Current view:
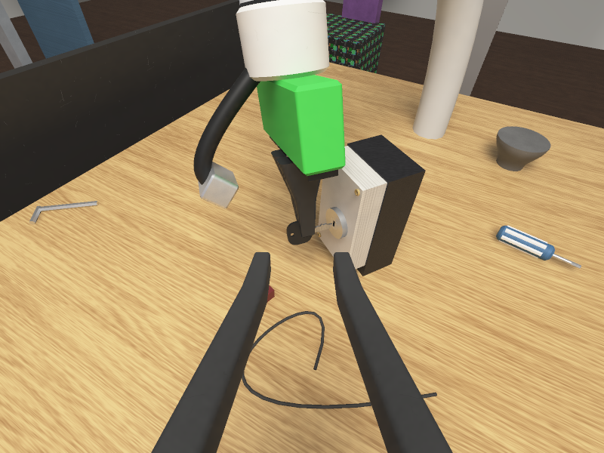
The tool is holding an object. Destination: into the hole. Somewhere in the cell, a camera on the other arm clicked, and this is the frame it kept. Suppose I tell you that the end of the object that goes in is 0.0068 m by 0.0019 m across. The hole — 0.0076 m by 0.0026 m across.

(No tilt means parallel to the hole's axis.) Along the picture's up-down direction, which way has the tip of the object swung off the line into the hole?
Downward
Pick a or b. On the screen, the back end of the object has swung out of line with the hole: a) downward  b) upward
b
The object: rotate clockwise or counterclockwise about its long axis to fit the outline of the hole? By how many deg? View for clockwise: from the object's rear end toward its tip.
Hard to tell from this view: somewhere between 45° clockwise and 22° counterclockwise. A closer look or another angle would help.
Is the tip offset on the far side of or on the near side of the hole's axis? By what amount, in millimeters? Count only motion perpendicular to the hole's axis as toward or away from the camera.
Hard to tell from this view: probably between 7 mm to the near side and 4 mm to the far side. I'd look again from closer, or from another side.
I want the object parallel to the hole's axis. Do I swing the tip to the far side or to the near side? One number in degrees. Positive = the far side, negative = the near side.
+8
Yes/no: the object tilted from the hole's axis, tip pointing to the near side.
yes
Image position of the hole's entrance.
[333, 223]
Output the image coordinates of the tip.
[332, 224]
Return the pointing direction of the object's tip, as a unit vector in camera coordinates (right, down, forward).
[0.95, -0.23, 0.20]
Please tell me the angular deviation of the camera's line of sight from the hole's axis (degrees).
65°
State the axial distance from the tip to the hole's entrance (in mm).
2 mm
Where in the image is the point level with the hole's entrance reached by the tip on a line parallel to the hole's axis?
[333, 223]
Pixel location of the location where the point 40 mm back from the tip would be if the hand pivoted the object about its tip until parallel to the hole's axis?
[295, 237]
